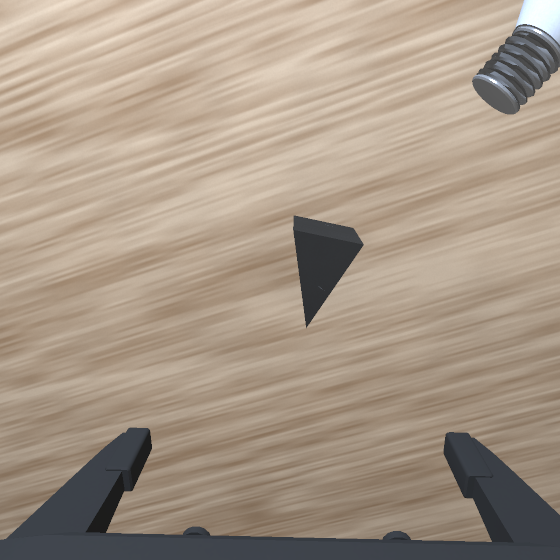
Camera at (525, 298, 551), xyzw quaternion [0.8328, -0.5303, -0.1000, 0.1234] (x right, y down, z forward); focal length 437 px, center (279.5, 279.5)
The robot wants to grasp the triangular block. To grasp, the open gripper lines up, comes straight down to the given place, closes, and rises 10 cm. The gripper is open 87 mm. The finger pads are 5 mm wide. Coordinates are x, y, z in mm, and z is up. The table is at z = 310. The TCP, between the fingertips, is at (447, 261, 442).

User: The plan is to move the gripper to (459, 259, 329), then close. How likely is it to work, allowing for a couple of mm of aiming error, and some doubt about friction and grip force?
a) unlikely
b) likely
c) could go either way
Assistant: b

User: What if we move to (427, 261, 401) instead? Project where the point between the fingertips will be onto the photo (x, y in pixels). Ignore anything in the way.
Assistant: (275, 409)

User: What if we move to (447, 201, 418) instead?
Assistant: (445, 457)

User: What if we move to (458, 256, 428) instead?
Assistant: (326, 391)

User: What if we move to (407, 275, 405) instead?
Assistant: (224, 440)
